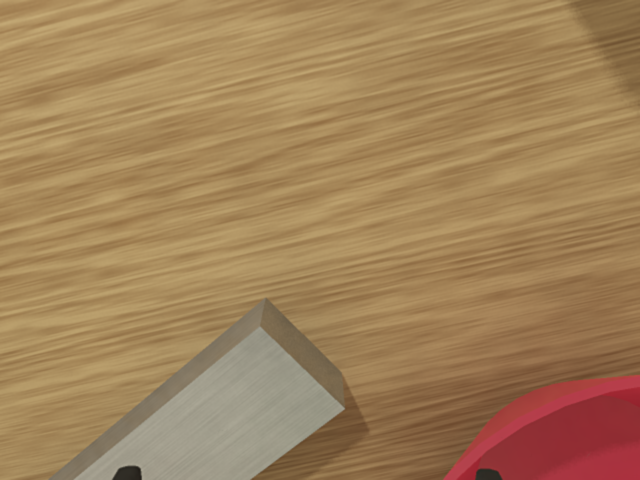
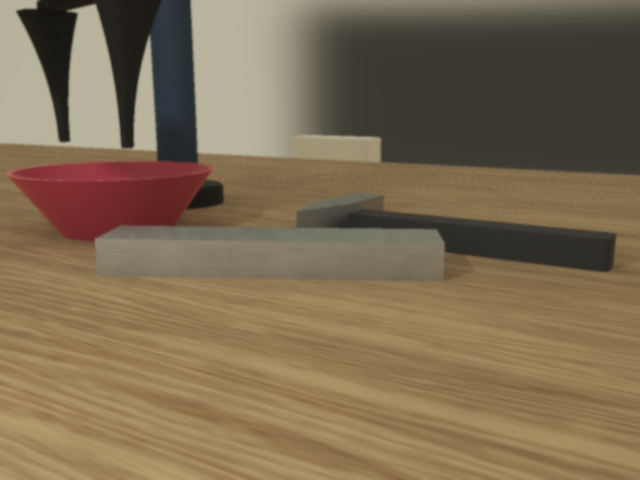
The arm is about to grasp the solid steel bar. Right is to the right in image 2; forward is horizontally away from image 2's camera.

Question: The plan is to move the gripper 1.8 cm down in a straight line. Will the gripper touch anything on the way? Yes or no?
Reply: No
